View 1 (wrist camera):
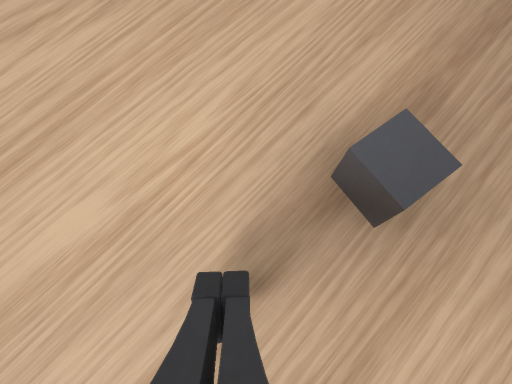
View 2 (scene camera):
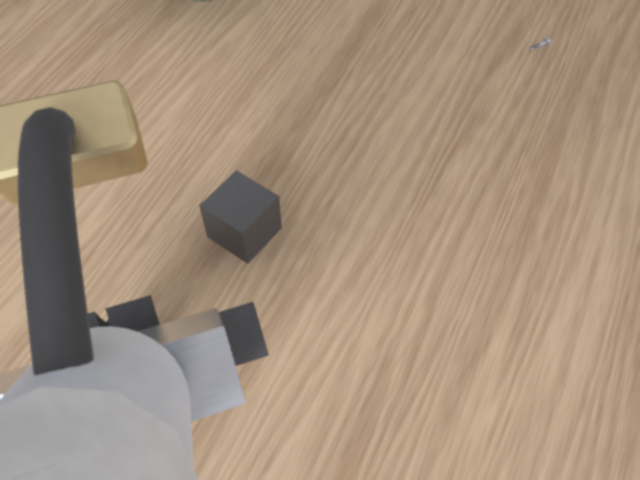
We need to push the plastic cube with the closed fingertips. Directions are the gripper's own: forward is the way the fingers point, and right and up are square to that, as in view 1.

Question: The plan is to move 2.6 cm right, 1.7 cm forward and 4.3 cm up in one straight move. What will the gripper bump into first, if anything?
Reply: Nothing

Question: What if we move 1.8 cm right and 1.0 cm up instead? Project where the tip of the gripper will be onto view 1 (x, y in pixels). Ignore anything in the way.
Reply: (270, 269)

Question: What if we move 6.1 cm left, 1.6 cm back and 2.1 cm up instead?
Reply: (18, 279)
